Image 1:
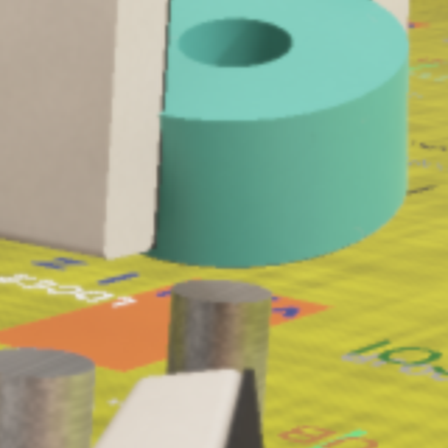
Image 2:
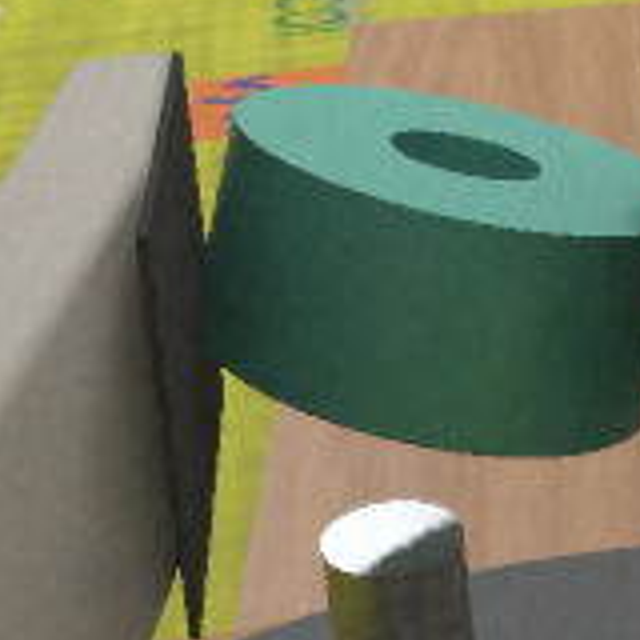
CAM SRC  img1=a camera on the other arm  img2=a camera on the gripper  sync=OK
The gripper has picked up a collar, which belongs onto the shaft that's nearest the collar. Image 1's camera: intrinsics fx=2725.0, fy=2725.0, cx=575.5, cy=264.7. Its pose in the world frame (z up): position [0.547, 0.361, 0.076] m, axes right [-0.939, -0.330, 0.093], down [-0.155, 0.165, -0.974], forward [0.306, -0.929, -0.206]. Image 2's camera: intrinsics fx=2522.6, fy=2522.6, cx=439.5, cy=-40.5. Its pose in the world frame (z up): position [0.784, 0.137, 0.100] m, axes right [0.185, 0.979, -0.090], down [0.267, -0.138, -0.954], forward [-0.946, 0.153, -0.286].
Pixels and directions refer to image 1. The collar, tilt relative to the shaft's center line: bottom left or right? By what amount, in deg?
right, 5°
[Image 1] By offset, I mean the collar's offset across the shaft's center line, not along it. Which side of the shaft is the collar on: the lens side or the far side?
the lens side
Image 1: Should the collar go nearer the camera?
No
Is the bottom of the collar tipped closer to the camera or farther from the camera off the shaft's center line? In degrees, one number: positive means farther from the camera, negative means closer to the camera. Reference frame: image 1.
17
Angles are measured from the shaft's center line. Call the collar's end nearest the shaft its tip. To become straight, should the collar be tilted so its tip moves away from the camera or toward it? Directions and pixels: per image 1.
It should be tilted so its tip moves toward the camera.
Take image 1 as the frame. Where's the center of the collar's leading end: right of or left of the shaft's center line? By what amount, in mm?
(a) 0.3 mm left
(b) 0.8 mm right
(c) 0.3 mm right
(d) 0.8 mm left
b
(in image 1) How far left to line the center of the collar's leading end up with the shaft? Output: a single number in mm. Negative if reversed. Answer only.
0.8
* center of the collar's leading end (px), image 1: [238, 186]
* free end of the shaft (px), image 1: [221, 291]
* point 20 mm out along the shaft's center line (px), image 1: [237, 61]
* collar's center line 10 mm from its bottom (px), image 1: [236, 79]
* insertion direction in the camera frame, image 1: [-0.09, 0.97, 0.21]
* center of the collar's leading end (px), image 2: [420, 363]
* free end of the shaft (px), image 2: [392, 537]
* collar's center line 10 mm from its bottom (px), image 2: [454, 207]
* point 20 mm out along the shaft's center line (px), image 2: [359, 234]
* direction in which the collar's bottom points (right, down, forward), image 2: [-0.20, 0.96, 0.17]
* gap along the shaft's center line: 10.0 mm
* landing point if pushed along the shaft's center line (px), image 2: [435, 510]
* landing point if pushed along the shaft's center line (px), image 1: [230, 302]
